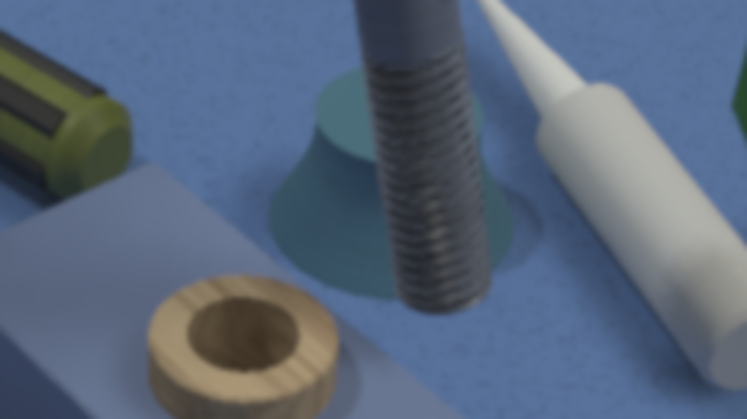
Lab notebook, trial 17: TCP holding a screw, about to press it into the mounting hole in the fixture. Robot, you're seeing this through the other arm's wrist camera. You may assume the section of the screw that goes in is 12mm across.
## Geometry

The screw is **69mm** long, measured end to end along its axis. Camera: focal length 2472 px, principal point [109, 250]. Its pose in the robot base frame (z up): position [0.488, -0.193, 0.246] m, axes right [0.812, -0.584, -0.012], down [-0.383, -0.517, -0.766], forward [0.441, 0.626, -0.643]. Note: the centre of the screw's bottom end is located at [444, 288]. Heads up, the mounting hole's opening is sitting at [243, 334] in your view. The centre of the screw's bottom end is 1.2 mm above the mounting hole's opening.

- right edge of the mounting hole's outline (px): [300, 338]
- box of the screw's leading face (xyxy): [396, 260, 492, 317]
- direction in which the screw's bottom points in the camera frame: [0.18, 0.81, 0.56]
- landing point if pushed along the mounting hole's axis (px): [443, 295]

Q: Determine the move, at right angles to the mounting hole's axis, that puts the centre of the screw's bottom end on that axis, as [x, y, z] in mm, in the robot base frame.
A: [-23.6, 8.9, 0.0]

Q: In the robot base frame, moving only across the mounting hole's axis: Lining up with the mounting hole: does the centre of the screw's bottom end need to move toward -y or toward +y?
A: +y

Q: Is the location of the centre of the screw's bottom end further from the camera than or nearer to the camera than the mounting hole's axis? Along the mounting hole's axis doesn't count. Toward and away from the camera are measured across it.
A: further

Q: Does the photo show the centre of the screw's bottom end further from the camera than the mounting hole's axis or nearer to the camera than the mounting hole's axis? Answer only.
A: further

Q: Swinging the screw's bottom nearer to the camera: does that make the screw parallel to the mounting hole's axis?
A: no

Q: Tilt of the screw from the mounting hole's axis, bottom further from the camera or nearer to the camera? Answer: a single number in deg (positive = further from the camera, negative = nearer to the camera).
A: -4

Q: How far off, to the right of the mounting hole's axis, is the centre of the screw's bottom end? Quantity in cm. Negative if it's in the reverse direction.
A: 2.34

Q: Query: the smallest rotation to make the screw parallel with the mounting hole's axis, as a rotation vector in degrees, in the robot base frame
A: [10, 5, 0]
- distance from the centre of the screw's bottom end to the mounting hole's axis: 2.52 cm
